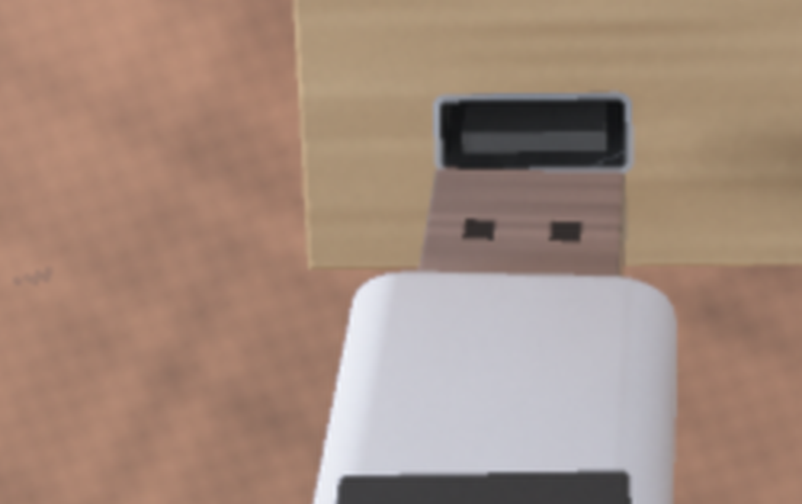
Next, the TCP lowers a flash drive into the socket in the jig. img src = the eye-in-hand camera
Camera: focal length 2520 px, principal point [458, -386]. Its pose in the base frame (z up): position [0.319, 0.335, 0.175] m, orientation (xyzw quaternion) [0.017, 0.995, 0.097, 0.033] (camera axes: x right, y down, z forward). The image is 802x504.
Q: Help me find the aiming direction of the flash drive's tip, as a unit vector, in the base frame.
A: [-0.05, -0.29, -0.95]

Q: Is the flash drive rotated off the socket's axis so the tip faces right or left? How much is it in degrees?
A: right, 1°

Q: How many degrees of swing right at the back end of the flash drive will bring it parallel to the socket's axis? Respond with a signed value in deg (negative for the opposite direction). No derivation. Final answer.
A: 1

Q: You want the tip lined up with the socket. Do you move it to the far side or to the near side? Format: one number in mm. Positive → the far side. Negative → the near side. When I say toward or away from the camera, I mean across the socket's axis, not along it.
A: -0.2

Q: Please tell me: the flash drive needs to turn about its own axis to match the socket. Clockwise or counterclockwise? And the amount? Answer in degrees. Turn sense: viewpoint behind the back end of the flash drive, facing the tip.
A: 0°

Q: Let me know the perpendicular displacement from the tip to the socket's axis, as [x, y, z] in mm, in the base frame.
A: [0.2, -0.2, 0.0]

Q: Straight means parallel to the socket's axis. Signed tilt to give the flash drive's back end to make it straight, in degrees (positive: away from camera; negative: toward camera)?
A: -17°

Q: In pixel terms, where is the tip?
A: [531, 195]

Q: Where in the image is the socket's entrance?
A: [533, 134]

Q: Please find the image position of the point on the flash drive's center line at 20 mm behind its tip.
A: [504, 436]

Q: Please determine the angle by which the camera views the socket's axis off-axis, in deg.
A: 23°

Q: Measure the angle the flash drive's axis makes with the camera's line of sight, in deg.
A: 41°

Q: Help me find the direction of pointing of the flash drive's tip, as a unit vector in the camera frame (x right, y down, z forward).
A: [0.10, -0.47, 0.88]

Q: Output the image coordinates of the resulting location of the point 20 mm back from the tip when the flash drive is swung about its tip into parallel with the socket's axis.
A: [519, 347]

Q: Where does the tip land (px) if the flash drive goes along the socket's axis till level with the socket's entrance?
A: [536, 137]
